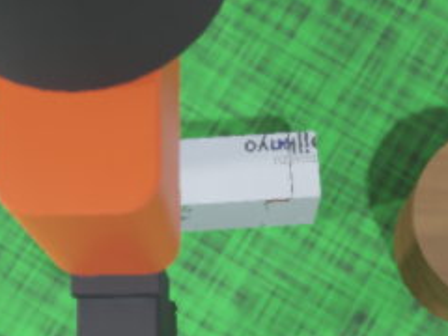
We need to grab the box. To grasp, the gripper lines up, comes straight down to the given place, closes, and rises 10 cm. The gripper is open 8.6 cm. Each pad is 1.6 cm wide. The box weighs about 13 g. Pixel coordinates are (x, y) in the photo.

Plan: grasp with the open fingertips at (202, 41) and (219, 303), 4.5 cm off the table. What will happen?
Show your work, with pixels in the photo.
Way in: clear.
Between the pads: nothing. They close 0.4 cm short of it.
Answer: The fingers miss it, and close on air.
